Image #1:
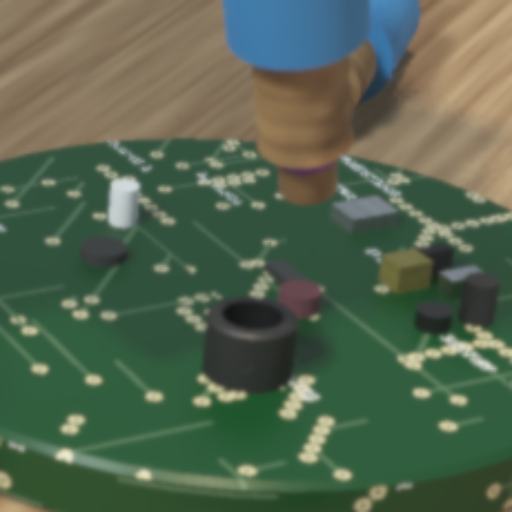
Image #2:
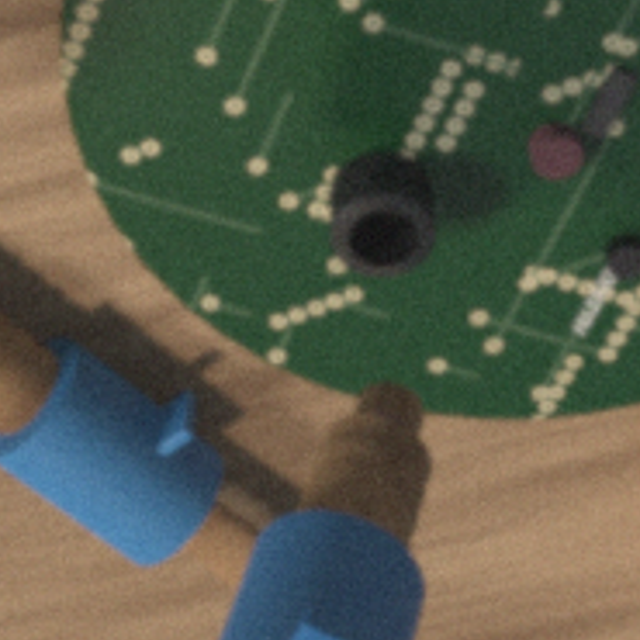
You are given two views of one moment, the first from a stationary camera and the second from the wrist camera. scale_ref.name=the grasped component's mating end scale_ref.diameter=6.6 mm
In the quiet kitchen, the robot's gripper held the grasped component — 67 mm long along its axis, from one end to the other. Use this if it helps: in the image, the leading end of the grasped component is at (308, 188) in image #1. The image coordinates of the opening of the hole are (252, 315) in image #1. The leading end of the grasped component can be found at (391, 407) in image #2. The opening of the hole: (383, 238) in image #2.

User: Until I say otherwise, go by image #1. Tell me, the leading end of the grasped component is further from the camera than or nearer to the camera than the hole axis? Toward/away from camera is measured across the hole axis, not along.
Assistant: Nearer
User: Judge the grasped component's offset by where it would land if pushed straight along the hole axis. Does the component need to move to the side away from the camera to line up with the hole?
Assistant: Yes
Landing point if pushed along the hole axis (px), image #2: (383, 282)
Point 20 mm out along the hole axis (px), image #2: (392, 376)
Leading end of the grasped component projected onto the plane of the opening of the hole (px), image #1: (292, 331)
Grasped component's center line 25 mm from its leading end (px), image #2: (325, 617)
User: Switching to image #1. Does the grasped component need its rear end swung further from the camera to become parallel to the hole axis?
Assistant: Yes
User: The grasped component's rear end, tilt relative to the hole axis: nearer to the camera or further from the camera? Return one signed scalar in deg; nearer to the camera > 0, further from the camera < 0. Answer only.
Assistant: 13
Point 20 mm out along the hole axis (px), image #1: (269, 157)
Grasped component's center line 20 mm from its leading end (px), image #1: (298, 34)
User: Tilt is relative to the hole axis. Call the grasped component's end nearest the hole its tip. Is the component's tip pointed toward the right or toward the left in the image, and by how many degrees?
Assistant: Toward the right, 9°
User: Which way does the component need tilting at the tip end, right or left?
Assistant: Left
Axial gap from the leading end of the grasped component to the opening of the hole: 18.0 mm
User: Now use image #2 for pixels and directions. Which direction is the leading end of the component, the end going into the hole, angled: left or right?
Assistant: right
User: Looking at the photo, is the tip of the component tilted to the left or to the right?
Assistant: To the right.
